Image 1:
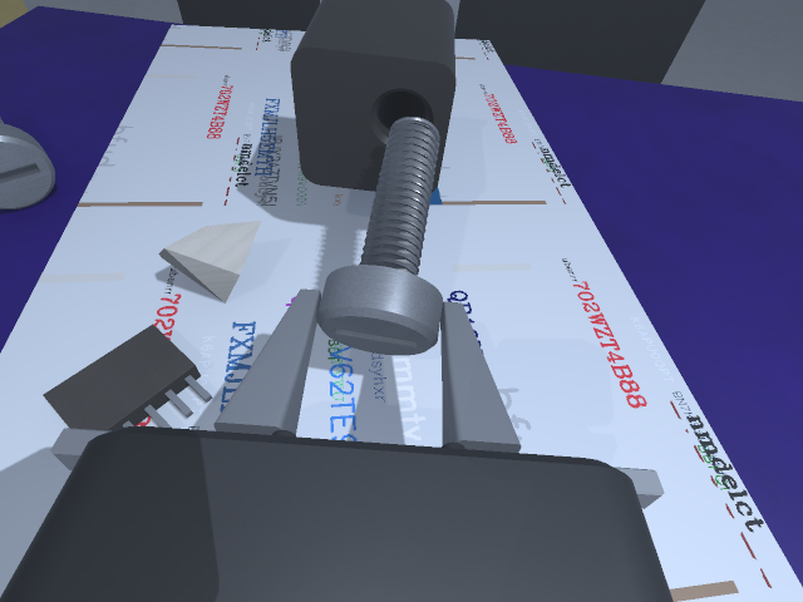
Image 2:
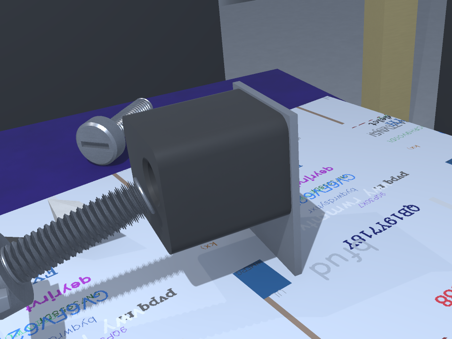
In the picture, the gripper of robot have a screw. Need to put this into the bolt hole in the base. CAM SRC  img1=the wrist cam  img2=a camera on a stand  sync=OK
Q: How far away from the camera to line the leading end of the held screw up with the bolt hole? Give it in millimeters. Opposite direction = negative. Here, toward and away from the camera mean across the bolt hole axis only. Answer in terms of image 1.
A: -2.7

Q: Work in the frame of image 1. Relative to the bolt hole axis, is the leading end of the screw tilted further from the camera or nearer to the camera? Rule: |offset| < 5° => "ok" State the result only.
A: Nearer

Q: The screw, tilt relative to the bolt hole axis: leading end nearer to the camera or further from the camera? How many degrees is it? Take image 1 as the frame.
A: 16° nearer

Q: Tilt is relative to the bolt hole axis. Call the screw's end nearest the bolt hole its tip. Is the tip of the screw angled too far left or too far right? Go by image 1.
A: Too far right

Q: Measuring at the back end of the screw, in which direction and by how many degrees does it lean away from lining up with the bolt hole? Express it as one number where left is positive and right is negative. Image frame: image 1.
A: +4°
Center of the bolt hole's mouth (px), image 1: (401, 120)
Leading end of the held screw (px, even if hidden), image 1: (414, 135)
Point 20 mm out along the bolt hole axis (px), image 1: (398, 149)
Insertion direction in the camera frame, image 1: [0.06, -0.77, 0.63]
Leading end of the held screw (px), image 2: (145, 194)
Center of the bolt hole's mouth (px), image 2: (150, 182)
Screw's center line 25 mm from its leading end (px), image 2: (97, 220)
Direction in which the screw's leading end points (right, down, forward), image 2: [0.87, -0.47, 0.13]
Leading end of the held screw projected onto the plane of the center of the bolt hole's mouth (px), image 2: (155, 192)
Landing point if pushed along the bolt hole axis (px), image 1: (415, 128)

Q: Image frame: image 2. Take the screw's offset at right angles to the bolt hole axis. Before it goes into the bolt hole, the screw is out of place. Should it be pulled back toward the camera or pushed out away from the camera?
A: Pushed out

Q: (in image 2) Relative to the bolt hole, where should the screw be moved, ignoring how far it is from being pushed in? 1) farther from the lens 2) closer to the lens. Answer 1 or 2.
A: 1

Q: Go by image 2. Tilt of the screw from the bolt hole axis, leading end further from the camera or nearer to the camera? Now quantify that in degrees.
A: 12° nearer
